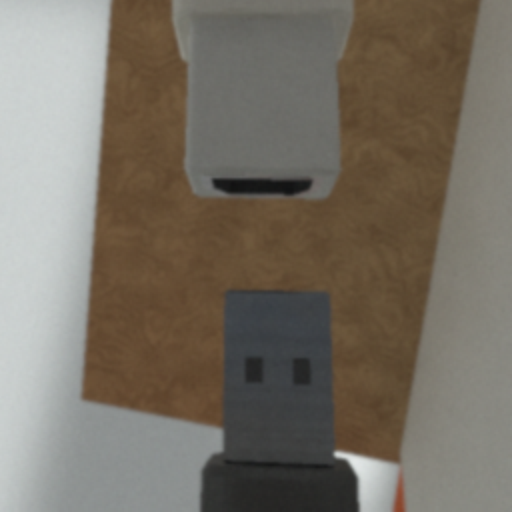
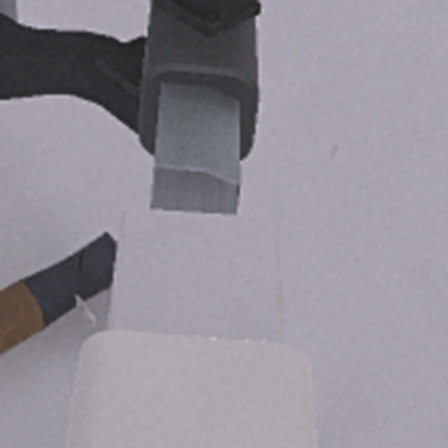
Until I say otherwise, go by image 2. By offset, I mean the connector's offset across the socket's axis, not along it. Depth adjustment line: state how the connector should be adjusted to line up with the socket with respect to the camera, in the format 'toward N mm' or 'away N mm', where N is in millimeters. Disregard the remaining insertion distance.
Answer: toward 1.3 mm
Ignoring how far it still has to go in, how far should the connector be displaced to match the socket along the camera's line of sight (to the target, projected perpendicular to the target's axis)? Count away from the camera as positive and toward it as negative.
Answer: -1.3 mm
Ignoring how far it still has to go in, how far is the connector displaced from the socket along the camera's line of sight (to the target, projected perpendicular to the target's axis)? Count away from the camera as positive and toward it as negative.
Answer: +1.3 mm
